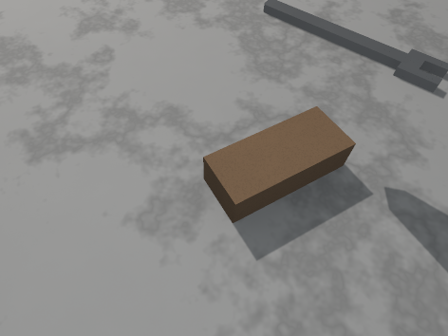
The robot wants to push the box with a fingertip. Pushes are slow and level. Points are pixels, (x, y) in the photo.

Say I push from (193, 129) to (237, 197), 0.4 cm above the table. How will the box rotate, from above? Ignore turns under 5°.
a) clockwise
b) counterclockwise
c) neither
b
